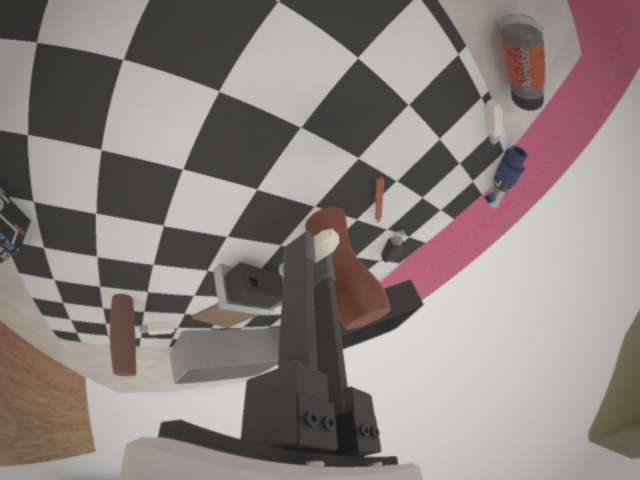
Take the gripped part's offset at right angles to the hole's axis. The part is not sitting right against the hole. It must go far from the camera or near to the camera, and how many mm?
Far from the camera, by 14.2 mm.

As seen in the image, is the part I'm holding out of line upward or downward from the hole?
downward

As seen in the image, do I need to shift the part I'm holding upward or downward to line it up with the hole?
upward

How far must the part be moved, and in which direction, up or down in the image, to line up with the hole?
6.6 mm up

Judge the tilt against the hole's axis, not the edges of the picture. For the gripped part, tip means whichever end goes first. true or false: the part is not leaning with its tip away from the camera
false

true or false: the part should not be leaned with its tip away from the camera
true

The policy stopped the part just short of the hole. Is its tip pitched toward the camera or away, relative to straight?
Its tip is pitched away from the camera.
